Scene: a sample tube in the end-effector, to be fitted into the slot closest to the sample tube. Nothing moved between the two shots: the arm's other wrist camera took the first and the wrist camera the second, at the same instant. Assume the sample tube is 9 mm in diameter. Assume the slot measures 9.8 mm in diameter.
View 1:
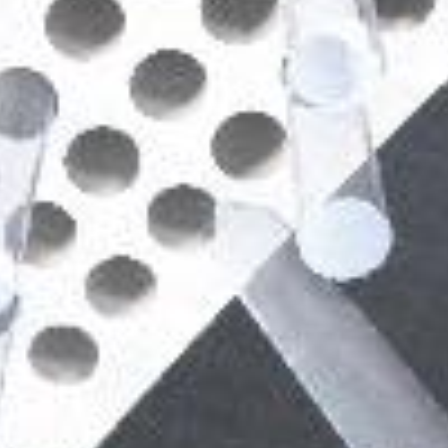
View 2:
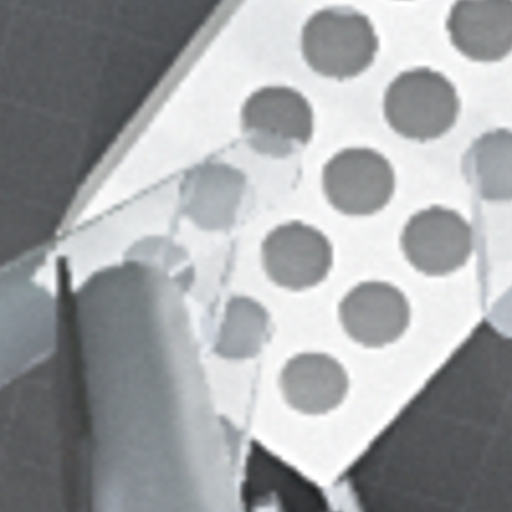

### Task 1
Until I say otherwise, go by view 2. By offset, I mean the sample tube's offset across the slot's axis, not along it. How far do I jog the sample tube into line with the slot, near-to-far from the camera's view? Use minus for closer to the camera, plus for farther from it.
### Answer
+1.7 mm

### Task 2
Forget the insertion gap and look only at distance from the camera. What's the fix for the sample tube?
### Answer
Move it away from the camera.

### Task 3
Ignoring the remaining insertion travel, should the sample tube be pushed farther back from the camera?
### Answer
Yes.

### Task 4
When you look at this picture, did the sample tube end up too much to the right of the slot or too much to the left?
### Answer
right

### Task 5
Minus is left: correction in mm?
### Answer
-2.8 mm

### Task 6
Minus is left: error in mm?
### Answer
2.8 mm

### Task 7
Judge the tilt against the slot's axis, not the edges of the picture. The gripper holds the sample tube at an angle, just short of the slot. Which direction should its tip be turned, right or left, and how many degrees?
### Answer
Left, 21 degrees

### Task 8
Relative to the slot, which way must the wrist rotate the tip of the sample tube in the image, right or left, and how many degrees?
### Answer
Left, 21 degrees
